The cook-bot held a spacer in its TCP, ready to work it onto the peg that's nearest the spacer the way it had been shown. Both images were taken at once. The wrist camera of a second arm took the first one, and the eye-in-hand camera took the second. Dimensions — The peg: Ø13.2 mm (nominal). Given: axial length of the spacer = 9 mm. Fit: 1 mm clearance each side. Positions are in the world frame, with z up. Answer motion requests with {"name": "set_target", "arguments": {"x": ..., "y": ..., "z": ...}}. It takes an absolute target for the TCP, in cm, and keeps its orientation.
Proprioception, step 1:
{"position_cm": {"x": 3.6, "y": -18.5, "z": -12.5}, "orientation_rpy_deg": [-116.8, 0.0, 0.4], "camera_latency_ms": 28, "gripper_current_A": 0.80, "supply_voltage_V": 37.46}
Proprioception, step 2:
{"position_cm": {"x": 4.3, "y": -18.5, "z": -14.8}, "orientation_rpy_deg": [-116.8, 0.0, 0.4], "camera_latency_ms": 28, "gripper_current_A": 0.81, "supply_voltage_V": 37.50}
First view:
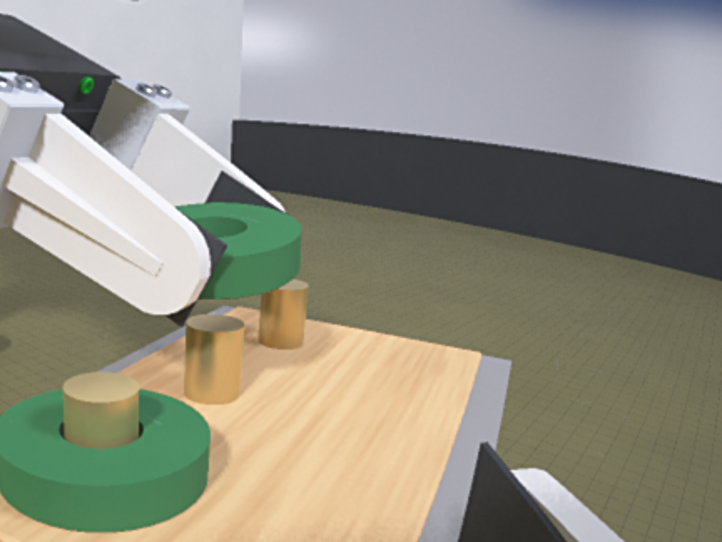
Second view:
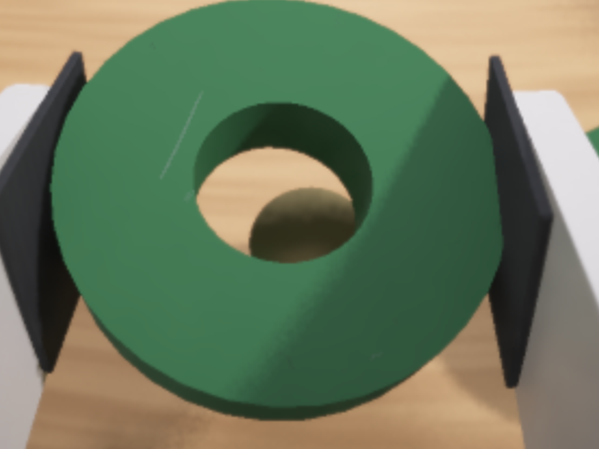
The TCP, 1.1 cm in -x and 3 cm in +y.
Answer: {"name": "set_target", "arguments": {"x": 3.2, "y": -15.5, "z": -14.8}}
